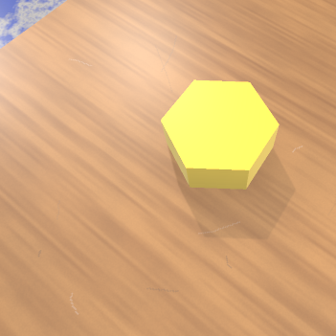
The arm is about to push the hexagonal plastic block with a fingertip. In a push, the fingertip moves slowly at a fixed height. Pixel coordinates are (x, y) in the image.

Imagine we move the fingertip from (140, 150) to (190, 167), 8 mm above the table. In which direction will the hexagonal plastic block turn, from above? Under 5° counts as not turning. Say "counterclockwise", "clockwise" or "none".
counterclockwise
